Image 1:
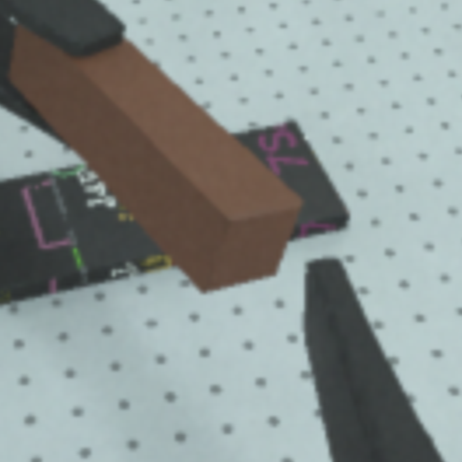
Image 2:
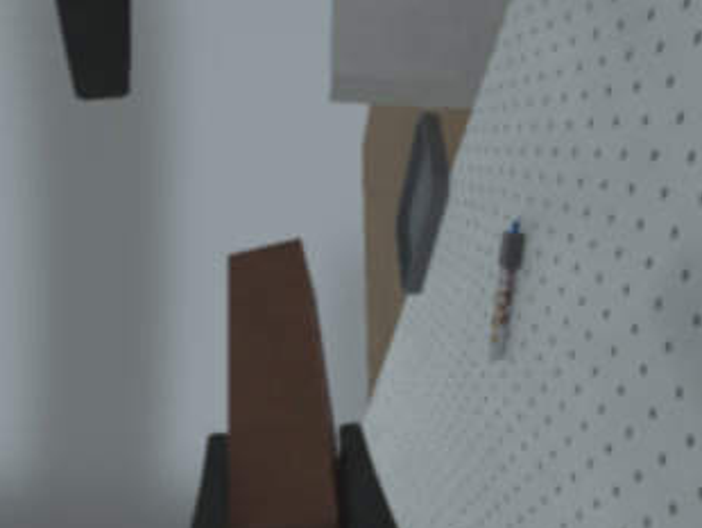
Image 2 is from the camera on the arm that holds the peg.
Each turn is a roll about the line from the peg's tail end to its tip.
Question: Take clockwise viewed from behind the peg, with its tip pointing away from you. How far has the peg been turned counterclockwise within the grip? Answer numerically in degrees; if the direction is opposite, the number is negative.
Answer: 10
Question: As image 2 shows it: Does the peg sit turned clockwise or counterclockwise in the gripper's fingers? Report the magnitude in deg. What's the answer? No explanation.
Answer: 10° counterclockwise
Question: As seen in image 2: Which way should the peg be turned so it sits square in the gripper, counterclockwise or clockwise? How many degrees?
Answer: 10° clockwise
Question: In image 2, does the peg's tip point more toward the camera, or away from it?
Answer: away
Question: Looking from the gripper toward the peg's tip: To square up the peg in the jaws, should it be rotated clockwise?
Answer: yes
